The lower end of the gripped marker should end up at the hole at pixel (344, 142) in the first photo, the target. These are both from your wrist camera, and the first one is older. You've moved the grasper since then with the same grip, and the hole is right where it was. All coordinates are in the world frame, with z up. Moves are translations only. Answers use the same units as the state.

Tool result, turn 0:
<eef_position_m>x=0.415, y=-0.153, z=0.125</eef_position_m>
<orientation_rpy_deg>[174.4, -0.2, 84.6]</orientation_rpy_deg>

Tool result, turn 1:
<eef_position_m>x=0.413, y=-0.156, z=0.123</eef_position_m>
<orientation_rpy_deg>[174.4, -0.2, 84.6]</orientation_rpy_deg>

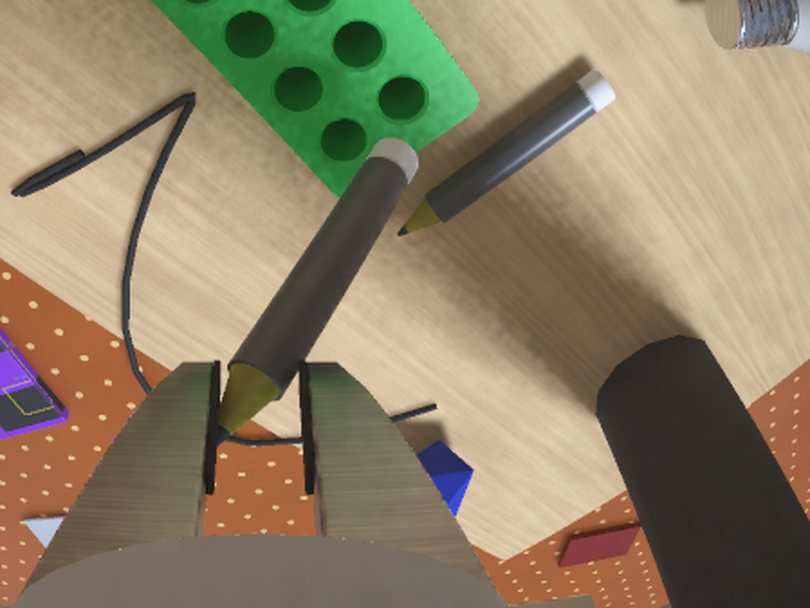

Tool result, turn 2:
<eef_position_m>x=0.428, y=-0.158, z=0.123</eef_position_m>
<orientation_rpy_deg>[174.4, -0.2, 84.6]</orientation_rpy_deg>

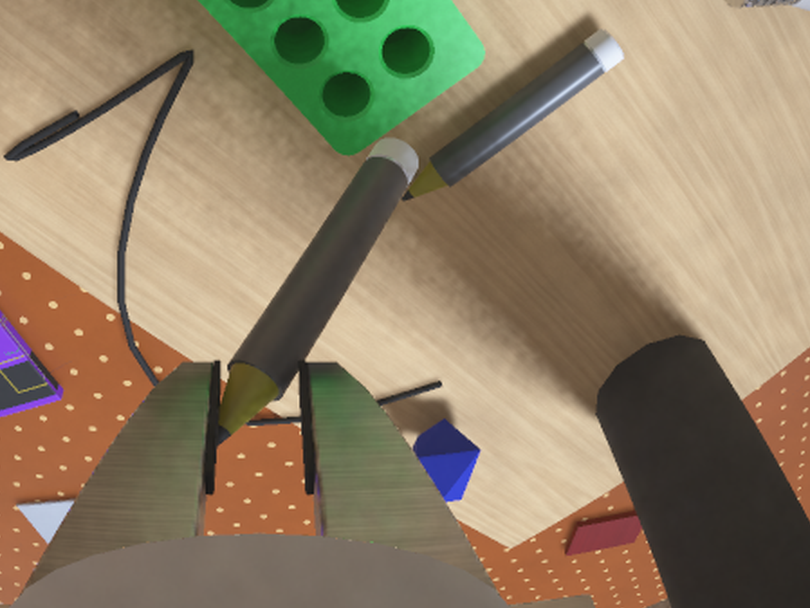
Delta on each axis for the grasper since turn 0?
x=0.013, y=-0.005, z=-0.002
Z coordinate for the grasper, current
0.123 m
